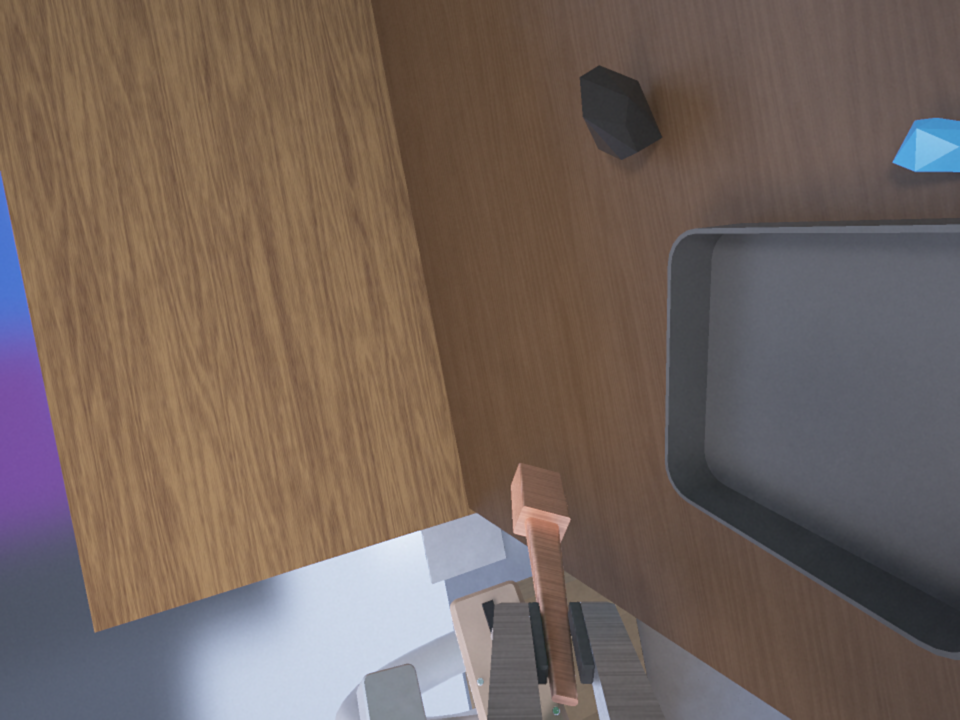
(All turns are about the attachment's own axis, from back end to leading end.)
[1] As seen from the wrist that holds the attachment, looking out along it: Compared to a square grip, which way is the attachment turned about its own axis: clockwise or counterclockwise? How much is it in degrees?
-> 16° clockwise
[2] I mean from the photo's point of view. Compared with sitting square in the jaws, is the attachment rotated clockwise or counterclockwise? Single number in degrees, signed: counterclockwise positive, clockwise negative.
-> -16
